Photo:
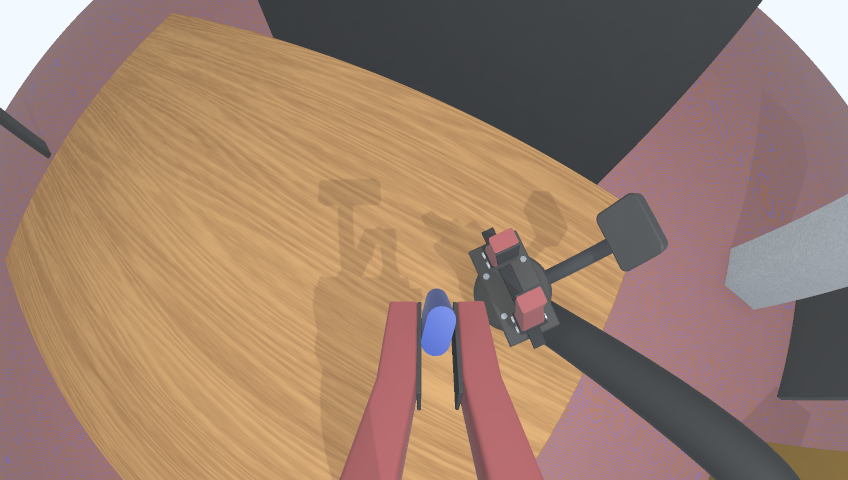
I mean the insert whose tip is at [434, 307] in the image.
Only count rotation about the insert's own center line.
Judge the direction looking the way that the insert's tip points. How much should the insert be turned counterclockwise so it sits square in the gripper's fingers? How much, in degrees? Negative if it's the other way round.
14
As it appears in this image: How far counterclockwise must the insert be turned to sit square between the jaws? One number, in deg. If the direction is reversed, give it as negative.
14
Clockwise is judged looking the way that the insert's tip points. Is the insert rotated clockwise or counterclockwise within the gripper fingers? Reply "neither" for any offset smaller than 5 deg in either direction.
clockwise
